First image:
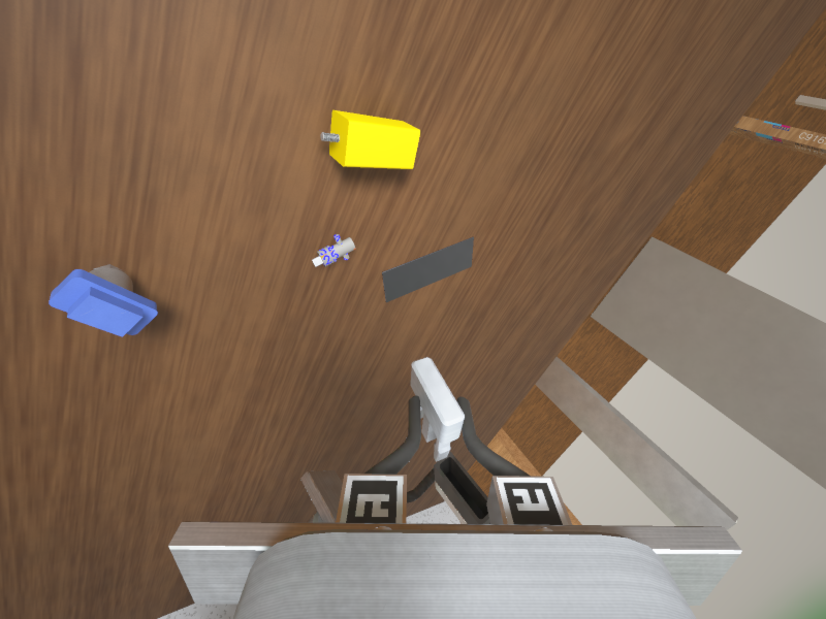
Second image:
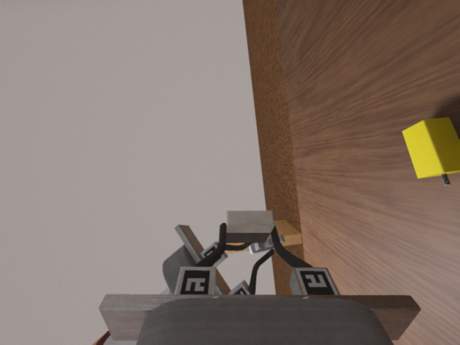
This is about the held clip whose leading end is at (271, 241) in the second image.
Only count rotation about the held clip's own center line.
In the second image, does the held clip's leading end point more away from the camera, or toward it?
Toward

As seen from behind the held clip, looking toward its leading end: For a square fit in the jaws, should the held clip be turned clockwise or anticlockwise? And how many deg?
Clockwise, 24°

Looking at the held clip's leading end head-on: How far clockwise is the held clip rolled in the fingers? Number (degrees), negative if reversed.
+24

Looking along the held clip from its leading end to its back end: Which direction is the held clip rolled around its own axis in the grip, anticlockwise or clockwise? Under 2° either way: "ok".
Clockwise

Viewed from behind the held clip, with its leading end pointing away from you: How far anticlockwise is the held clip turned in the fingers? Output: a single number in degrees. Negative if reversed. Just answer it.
+24
